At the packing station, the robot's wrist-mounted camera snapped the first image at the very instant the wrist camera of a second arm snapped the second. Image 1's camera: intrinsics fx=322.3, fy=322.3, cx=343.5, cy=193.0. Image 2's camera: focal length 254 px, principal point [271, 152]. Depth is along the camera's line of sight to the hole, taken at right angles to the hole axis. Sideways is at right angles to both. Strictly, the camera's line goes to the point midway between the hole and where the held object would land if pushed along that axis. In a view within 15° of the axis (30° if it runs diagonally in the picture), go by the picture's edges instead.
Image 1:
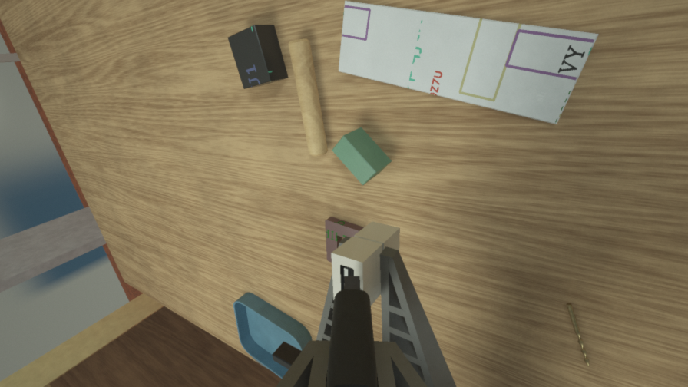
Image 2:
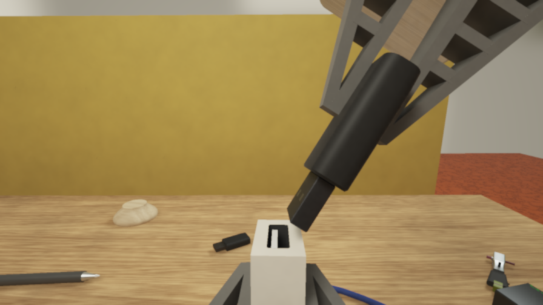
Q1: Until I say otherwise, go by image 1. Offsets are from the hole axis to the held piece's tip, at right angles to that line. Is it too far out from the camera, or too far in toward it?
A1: Too far in toward the camera, 2.7 mm.

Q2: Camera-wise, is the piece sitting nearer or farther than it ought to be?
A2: nearer

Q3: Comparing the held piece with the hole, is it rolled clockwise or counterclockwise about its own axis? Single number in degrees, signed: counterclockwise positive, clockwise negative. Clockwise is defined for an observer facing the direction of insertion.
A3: 0

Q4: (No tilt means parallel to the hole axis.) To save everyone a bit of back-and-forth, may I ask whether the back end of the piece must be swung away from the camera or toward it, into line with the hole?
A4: Away

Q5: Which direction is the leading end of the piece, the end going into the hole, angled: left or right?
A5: left

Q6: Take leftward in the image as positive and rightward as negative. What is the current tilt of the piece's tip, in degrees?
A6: 21°

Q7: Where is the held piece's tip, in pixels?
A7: [352, 293]

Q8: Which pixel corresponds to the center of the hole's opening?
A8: [347, 283]

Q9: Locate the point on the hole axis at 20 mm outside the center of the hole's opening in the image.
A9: [307, 322]

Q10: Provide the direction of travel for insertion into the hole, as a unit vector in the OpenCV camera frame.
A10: [0.55, -0.30, 0.78]

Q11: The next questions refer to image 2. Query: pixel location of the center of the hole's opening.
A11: [278, 235]

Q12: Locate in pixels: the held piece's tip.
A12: [295, 219]

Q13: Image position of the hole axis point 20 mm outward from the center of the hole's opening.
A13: [278, 153]

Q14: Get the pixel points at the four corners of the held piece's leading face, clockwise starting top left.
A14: [286, 208], [300, 217], [306, 233], [289, 222]

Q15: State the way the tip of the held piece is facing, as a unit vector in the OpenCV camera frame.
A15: [-0.53, 0.85, 0.03]

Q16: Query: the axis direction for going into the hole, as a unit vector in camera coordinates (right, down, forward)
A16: [0.00, 0.99, 0.13]

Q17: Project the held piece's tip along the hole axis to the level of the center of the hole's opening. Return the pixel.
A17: [295, 234]

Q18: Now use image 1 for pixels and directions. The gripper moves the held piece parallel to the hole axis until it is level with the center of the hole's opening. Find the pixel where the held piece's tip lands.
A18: [358, 287]

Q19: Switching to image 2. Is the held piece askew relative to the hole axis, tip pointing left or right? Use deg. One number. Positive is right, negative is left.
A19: -31

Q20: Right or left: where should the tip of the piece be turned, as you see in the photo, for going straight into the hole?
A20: right
